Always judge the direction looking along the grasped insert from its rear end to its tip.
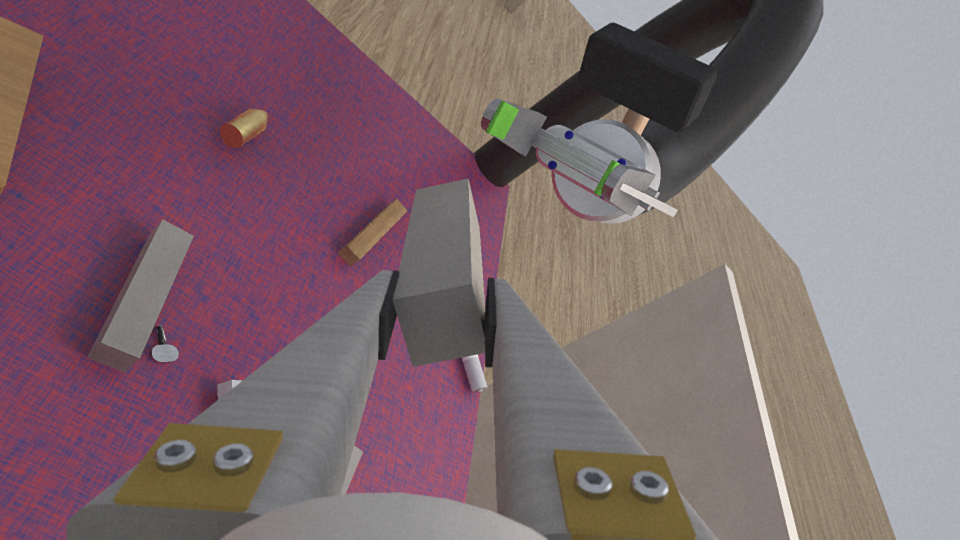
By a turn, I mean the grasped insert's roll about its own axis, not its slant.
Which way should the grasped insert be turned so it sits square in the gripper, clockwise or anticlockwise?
Clockwise
